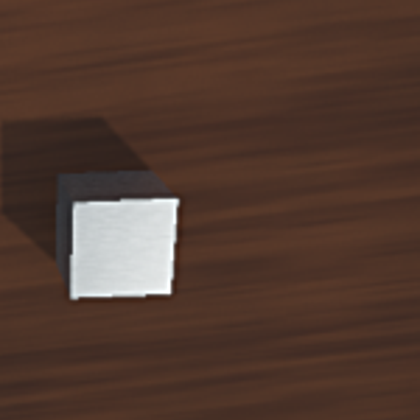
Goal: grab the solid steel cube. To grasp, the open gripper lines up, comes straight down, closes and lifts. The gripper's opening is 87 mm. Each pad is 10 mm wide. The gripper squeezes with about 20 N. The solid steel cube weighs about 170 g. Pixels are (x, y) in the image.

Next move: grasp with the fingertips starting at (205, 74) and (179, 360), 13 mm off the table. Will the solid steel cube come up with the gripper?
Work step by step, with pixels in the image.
Way in: clear.
Between the pads: nothing. They close 4 mm to the side of it.
Answer: No
